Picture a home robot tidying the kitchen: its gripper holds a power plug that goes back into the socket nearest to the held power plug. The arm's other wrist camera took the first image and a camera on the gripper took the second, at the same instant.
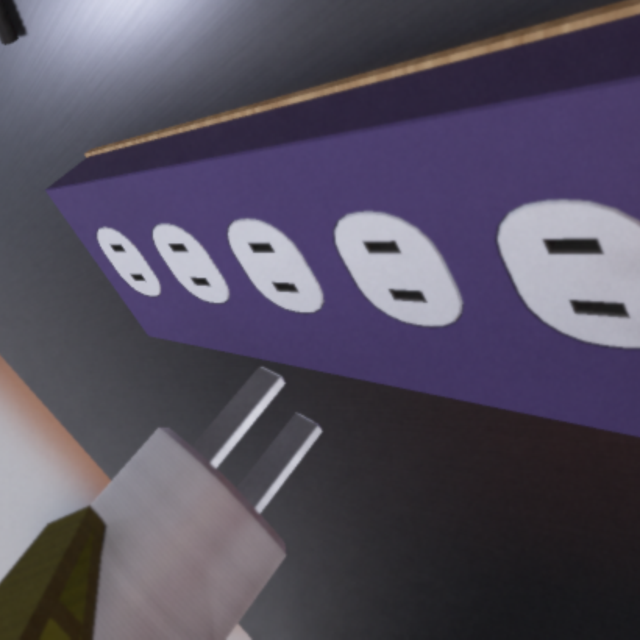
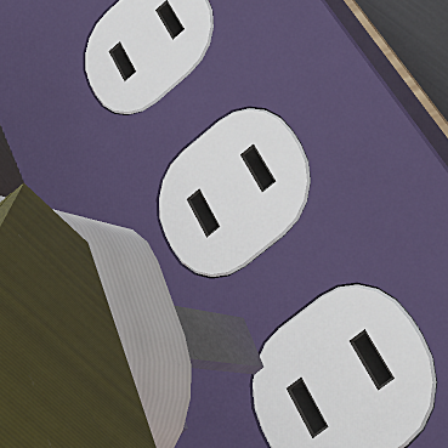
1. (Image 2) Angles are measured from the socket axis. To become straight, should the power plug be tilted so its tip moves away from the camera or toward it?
It should be tilted so its tip moves away from the camera.
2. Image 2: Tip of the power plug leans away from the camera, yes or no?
No
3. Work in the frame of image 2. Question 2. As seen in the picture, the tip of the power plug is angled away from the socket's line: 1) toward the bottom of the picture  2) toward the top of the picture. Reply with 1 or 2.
1
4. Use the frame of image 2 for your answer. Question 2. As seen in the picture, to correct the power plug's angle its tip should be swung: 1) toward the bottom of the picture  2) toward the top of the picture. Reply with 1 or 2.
2
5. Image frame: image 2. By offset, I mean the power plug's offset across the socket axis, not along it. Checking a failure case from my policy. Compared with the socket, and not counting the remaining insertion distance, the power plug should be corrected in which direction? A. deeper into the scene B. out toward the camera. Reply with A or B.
B
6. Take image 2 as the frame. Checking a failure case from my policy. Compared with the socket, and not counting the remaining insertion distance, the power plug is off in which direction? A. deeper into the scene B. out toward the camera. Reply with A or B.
A
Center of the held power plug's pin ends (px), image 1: (291, 397)
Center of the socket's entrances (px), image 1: (394, 271)
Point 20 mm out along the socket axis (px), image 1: (346, 342)
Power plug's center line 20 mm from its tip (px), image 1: (216, 491)
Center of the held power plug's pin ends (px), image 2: (213, 376)
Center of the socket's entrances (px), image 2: (338, 383)
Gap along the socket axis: 3.40 cm
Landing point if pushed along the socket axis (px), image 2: (328, 362)
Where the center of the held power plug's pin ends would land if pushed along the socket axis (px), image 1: (380, 270)
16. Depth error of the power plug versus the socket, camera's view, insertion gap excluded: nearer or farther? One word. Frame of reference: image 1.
farther
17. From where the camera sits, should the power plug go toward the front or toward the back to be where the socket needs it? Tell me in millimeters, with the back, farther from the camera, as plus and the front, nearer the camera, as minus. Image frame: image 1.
-2.3 mm
